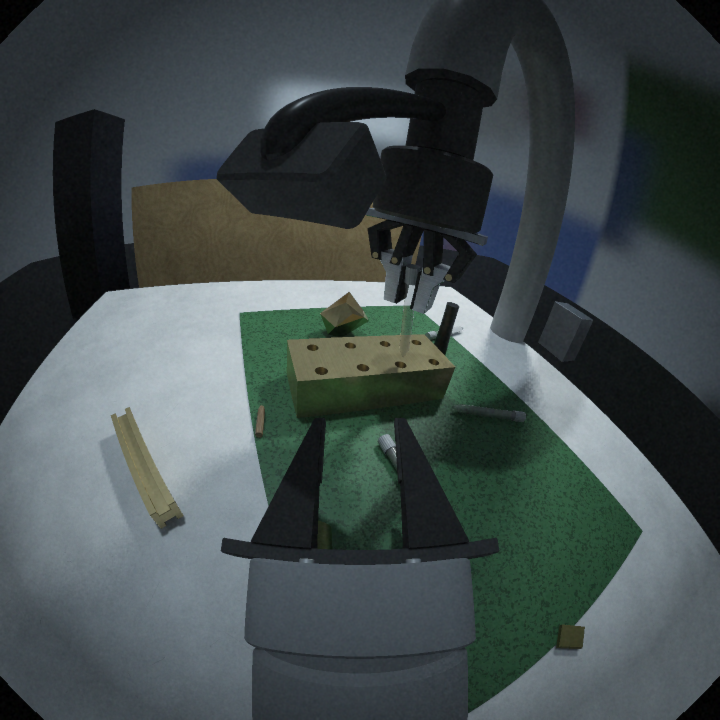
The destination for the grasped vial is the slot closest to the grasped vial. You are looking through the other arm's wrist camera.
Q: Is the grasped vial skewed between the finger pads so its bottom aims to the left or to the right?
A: right

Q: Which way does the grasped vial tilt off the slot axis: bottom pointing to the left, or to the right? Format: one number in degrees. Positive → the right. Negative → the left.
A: 6

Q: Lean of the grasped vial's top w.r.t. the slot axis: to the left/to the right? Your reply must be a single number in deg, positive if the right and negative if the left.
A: -6

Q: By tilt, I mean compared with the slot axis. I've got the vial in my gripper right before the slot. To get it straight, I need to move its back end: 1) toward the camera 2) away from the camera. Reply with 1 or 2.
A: 2

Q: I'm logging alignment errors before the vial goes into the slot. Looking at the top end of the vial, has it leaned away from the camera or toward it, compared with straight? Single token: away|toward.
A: toward

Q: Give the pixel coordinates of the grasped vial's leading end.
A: (403, 356)

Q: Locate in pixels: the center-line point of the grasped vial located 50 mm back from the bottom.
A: (409, 301)

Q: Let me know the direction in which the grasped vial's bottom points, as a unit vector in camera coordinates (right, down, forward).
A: [-0.02, 0.80, 0.60]

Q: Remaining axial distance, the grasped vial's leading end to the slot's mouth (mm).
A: 7.8 mm

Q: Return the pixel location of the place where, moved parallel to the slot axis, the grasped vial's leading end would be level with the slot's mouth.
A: (401, 364)
